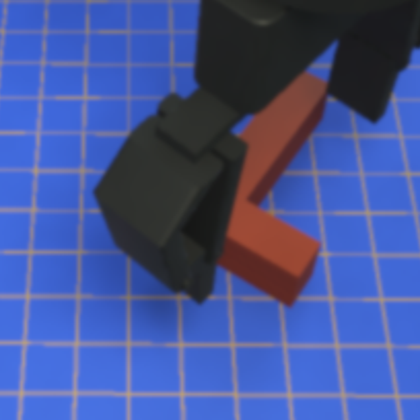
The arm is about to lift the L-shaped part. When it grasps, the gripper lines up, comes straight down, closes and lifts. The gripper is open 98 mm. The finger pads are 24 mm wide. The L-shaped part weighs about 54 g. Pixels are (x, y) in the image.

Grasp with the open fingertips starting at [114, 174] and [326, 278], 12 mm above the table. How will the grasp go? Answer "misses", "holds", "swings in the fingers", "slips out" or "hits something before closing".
holds
